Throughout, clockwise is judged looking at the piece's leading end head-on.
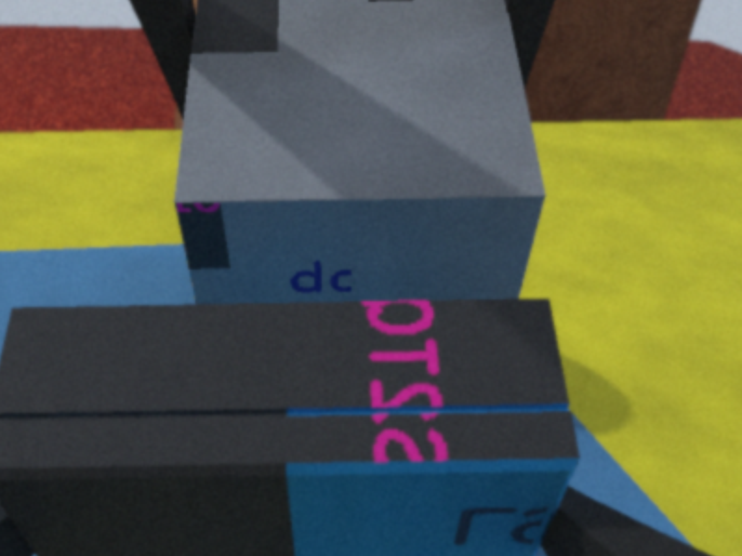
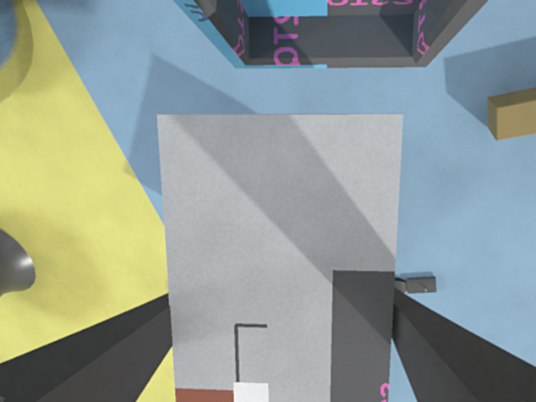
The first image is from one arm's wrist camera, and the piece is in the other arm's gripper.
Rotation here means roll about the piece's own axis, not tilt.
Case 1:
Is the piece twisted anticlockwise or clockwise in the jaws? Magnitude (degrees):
3 degrees clockwise
